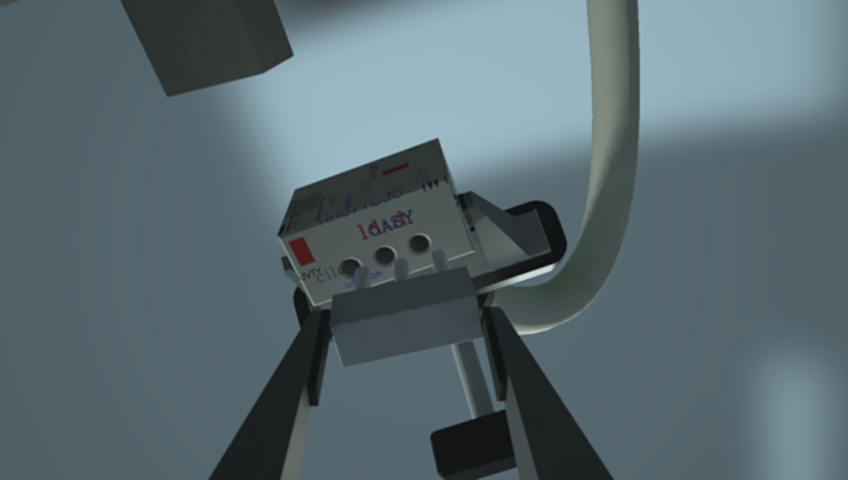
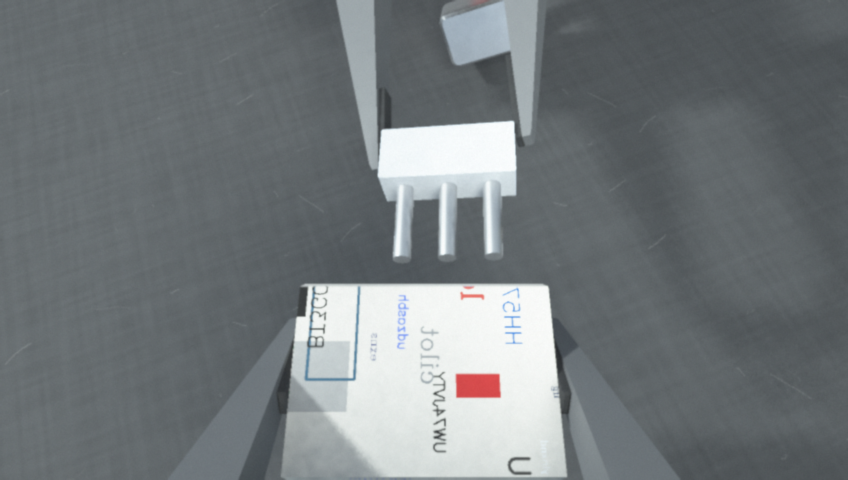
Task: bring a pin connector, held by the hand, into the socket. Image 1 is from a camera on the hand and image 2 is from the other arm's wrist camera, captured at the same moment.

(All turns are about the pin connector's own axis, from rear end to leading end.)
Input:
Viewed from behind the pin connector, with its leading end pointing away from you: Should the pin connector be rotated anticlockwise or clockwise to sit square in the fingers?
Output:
clockwise

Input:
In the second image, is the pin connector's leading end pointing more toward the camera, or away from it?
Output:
toward
